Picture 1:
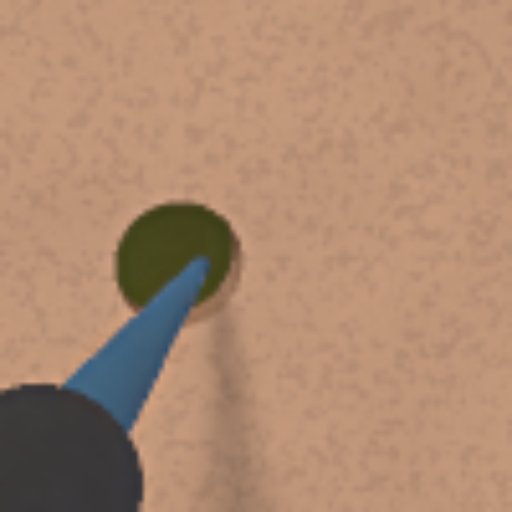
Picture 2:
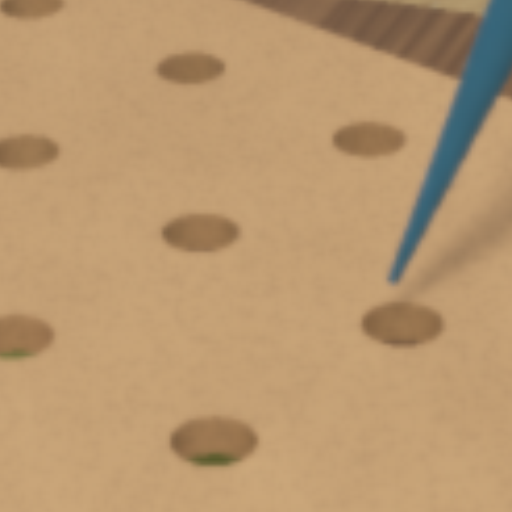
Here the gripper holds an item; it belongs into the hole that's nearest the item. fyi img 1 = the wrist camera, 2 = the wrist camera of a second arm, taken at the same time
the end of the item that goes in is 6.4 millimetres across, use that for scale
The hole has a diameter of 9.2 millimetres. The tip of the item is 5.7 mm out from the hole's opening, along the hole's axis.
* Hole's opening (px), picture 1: (178,264)
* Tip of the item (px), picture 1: (201,266)
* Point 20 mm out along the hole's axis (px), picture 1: (217,324)
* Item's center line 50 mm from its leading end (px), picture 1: (27,502)
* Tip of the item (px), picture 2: (393,280)
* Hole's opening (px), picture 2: (402,323)
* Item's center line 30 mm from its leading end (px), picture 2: (493,55)
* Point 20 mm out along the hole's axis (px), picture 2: (411,160)
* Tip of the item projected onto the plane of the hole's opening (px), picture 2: (390,324)
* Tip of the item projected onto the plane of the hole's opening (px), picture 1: (190,250)
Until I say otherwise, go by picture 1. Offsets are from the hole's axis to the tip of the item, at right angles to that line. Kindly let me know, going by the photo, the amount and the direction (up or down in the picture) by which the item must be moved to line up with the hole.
Down, 1.0 mm
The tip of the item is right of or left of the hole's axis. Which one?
Right
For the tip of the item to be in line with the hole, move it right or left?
Left
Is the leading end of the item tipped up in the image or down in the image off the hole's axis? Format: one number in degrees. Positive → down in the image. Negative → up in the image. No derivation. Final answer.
-5
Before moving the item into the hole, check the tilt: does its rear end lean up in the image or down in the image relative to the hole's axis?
Down
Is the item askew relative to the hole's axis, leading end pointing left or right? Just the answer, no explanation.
Right
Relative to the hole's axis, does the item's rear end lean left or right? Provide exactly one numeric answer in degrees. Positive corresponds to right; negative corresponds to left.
-18
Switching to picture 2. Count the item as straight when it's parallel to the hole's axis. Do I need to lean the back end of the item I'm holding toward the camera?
No.
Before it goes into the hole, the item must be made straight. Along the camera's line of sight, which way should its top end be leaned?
Away from the camera
